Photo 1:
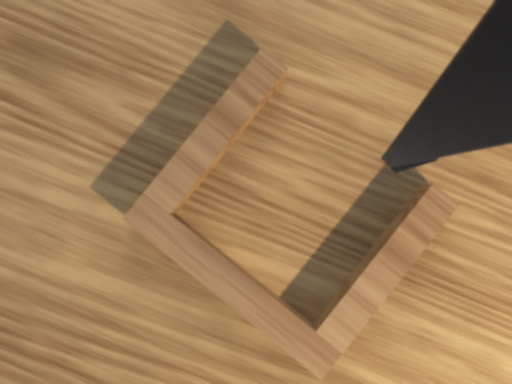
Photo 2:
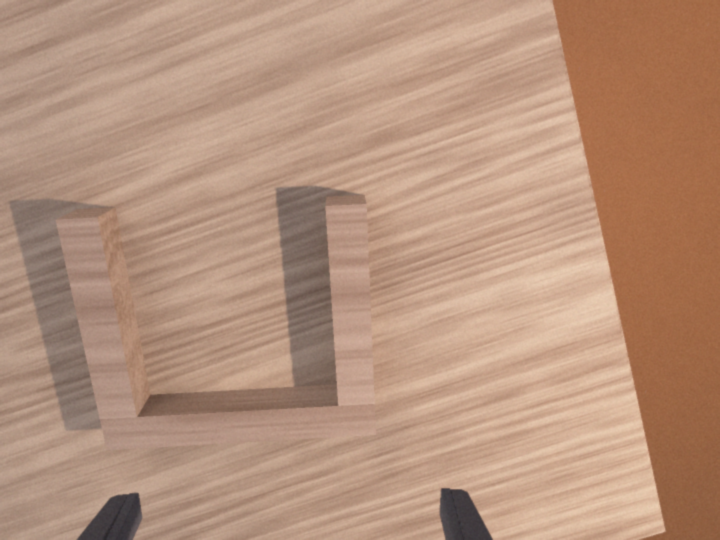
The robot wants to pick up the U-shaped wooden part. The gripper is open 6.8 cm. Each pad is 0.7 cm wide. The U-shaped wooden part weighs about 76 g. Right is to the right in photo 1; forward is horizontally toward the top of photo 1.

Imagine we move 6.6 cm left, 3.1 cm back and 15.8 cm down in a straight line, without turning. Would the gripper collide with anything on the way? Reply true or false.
true
